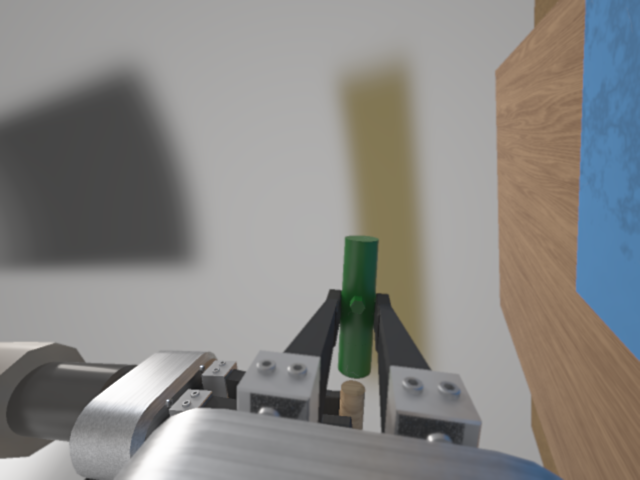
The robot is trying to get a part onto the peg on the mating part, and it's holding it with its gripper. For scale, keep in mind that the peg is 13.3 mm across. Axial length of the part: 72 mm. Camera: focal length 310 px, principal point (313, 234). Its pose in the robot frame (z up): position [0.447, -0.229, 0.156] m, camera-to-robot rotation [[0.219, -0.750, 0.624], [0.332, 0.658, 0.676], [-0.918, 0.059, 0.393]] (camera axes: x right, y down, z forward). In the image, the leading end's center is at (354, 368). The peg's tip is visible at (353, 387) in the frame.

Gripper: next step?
It's lined up and straight, so guide it straight on.
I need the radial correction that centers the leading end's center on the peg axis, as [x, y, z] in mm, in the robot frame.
[0.1, 0.1, 0.0]
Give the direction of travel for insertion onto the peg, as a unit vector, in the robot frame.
[-0.64, 0.75, 0.15]
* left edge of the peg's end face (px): (340, 386)
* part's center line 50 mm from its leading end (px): (359, 280)
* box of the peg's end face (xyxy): [340, 380, 365, 396]
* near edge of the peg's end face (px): (352, 396)
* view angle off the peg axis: 54 degrees
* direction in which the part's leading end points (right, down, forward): [-0.03, 0.99, 0.17]
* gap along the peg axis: 11 mm
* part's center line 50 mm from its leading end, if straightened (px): (359, 280)
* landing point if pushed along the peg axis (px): (353, 387)
